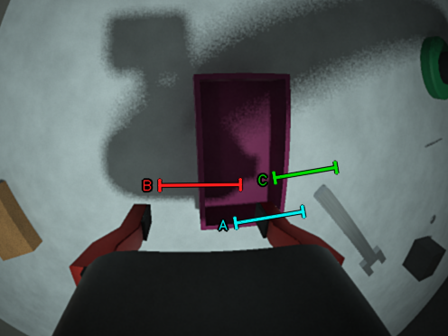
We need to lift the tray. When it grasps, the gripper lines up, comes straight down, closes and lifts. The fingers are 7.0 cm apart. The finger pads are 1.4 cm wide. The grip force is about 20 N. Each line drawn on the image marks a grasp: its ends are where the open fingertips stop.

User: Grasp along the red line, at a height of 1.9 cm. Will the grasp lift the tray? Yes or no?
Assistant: Yes
